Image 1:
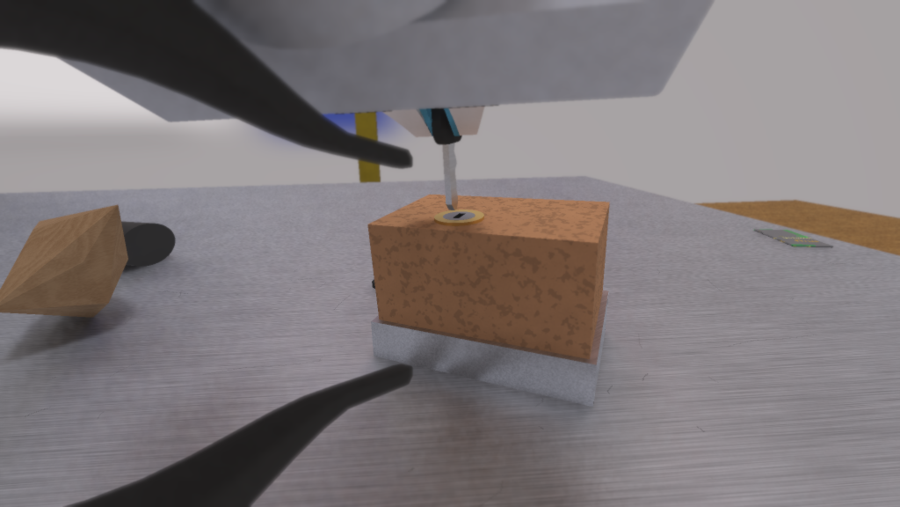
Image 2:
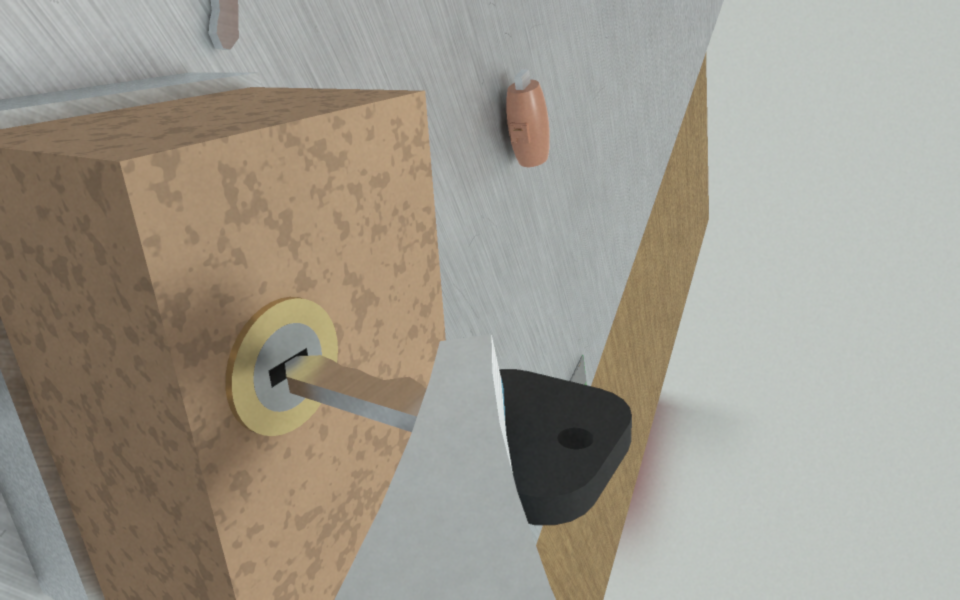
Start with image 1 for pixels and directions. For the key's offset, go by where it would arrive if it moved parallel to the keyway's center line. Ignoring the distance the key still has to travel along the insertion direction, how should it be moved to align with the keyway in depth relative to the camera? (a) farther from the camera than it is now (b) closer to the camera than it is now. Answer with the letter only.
a
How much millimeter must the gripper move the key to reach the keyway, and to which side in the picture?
2 mm to the right
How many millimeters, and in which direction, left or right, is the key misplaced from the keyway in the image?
2 mm, left
